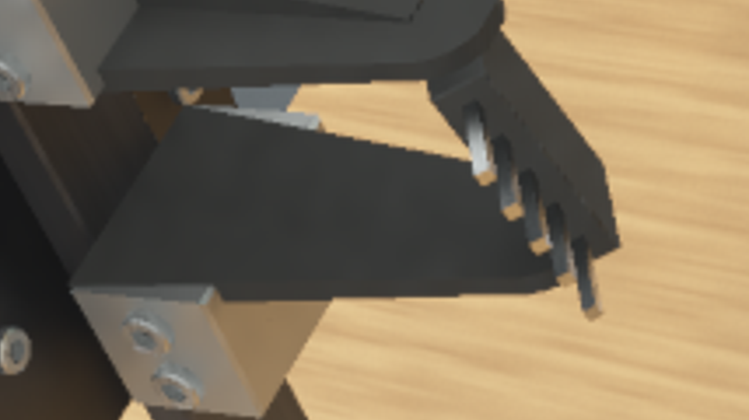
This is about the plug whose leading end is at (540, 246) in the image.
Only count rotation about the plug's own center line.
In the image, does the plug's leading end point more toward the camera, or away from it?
toward

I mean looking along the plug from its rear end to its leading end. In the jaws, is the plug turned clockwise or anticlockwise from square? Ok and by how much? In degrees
clockwise, 10°
